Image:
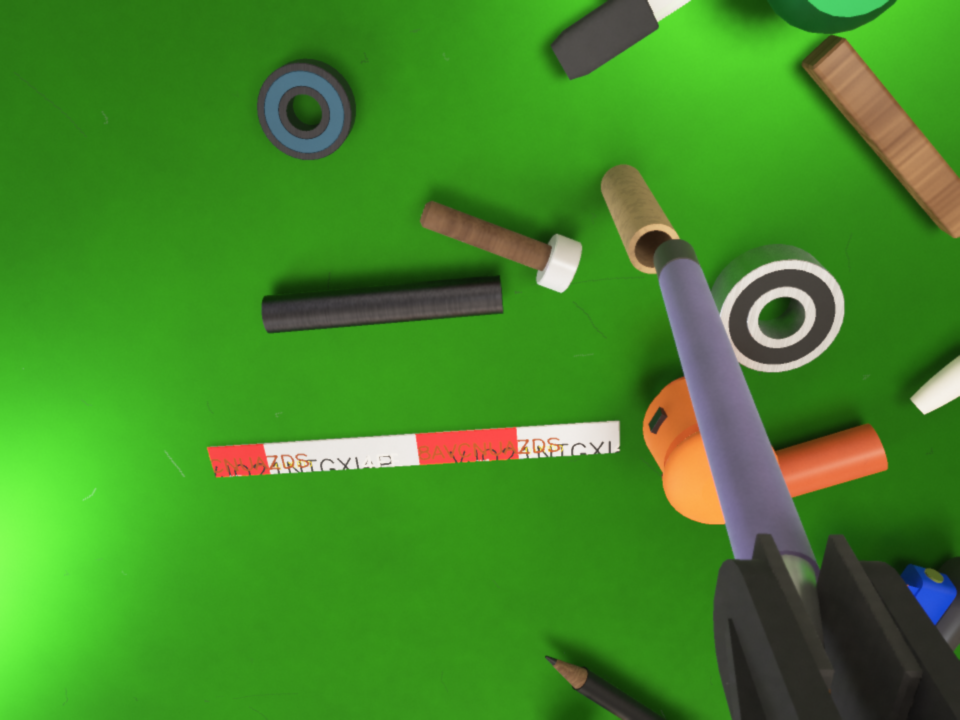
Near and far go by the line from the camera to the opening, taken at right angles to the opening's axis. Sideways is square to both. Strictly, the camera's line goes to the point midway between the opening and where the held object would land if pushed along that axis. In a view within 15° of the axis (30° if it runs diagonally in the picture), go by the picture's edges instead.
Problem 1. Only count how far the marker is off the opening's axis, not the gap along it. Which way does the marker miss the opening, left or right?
right
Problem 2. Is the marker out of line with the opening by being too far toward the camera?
Yes
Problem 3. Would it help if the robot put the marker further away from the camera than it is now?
Yes
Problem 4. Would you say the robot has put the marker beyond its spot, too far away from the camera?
No
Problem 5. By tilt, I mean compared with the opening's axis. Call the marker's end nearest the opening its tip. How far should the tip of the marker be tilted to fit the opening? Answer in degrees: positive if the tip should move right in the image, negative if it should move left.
-4°
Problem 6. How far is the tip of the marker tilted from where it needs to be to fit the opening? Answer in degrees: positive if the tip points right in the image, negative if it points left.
+4°
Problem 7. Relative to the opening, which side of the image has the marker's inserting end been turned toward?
Right
